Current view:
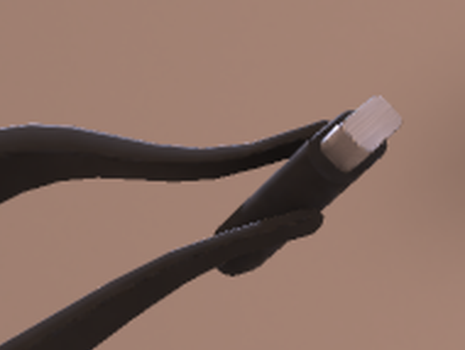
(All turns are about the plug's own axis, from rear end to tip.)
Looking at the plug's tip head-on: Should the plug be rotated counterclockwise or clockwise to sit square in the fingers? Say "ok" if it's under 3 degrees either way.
Counterclockwise
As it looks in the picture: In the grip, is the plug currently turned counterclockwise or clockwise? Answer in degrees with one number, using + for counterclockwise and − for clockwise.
-28.0
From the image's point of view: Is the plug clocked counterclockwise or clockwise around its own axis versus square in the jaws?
Clockwise
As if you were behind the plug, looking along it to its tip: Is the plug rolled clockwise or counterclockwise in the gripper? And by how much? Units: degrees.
28.0 degrees counterclockwise
